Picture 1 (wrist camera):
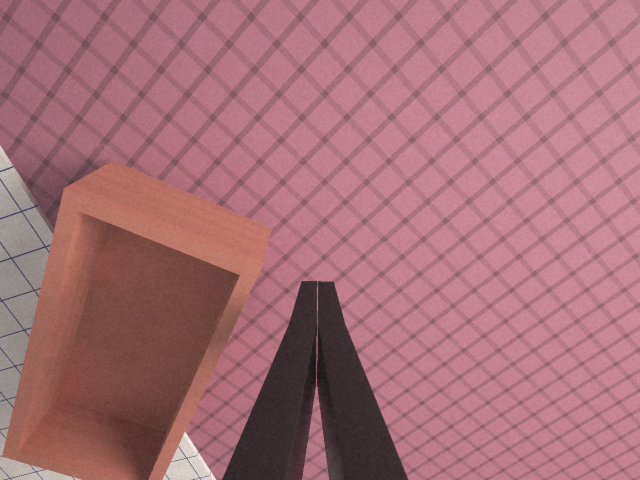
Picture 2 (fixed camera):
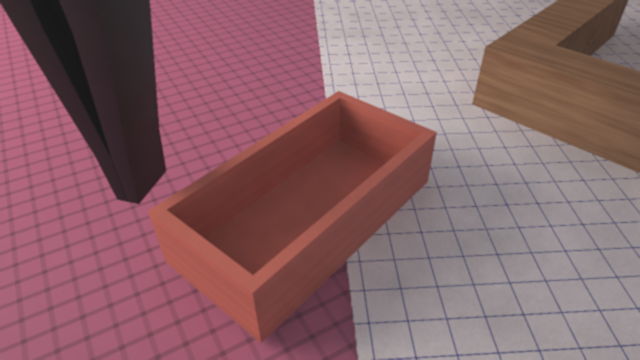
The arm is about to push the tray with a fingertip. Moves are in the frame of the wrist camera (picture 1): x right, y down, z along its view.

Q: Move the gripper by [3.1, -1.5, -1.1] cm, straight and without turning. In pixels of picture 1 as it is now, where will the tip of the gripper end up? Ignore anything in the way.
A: [444, 257]

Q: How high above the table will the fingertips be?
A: 2.2 cm

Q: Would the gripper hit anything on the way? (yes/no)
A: no

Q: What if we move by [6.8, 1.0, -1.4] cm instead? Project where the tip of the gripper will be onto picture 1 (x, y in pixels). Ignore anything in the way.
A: [604, 362]

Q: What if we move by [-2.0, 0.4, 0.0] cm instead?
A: [241, 326]

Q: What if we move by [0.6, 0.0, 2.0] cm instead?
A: [338, 301]
